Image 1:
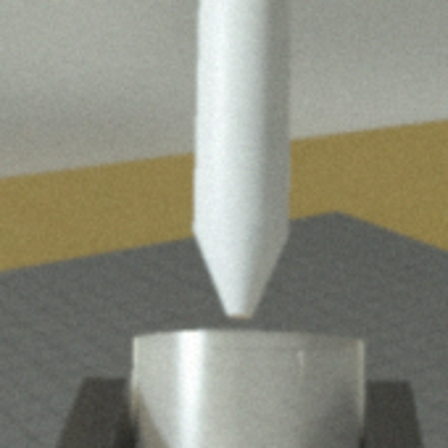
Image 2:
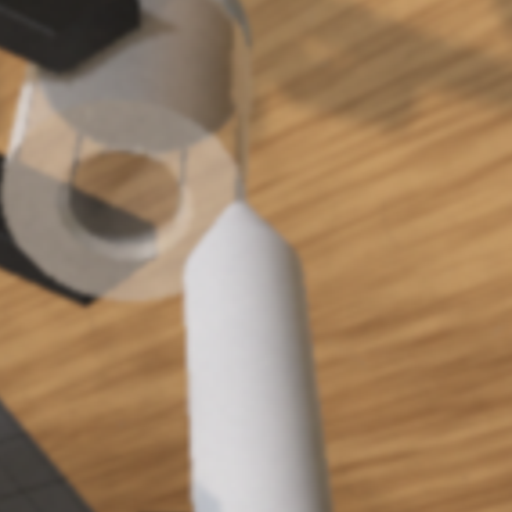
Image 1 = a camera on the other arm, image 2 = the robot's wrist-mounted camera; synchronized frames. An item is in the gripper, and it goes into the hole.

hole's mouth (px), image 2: (124, 205)
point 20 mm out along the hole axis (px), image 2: (113, 300)
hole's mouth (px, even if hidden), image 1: (249, 342)
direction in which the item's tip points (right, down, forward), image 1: [-0.01, 0.99, -0.16]
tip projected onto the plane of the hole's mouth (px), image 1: (239, 351)
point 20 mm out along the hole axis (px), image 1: (252, 198)
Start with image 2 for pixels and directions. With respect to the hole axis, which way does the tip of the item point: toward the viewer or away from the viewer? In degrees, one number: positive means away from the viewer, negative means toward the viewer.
0.5
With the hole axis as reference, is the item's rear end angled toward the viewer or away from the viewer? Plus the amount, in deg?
0.5° toward
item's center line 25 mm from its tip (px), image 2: (249, 339)
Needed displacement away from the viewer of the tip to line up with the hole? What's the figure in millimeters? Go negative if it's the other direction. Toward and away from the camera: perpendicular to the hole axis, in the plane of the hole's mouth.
3.9
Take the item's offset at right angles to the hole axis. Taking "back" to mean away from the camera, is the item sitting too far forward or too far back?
too far forward
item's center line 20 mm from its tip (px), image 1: (242, 186)
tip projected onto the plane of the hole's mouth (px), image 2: (240, 190)
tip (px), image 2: (239, 214)
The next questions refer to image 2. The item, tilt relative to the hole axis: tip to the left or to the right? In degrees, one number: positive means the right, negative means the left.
-3.8
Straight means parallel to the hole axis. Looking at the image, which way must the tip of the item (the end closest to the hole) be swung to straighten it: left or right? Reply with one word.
right
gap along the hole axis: 5.4 mm
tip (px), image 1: (239, 315)
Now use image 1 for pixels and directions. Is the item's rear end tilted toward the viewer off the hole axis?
no
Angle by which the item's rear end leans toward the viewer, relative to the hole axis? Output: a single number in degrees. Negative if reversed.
-3.8
